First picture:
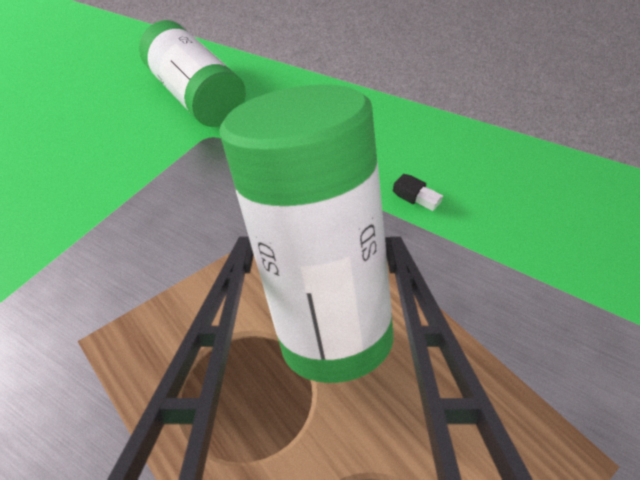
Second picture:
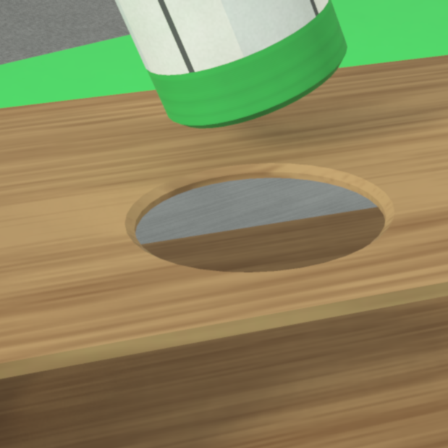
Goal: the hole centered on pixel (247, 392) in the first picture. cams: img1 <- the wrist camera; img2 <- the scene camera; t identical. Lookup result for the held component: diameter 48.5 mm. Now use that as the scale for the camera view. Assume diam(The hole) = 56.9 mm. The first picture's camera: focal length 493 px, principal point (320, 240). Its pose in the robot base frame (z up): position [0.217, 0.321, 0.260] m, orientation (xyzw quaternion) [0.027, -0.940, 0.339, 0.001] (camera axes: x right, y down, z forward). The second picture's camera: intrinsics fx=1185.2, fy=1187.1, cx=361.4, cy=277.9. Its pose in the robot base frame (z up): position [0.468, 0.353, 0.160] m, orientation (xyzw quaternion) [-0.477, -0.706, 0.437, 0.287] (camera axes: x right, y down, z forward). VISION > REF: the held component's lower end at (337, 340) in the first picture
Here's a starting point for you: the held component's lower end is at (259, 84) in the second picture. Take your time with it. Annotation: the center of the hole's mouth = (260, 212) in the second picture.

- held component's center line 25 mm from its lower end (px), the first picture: (329, 297)
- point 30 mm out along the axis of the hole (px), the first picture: (239, 361)
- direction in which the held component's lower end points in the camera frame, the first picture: [0.15, 0.81, 0.56]
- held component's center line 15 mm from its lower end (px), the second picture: (237, 29)
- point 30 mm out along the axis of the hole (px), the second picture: (253, 84)
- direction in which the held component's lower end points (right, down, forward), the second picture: [0.32, 0.81, 0.49]
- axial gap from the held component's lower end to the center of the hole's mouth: 16.7 mm
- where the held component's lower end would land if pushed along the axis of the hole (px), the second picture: (262, 146)
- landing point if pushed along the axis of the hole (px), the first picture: (335, 358)
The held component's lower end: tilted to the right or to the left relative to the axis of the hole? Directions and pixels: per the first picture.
right
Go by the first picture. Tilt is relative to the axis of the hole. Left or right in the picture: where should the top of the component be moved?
Right
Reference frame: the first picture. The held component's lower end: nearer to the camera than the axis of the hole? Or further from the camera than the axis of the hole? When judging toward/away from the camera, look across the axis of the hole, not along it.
further
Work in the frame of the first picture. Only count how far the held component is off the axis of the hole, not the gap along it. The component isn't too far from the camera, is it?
Yes, it is.
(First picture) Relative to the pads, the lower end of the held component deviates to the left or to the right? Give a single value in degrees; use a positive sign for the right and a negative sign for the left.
9
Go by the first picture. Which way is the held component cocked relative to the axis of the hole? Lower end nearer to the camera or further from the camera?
nearer
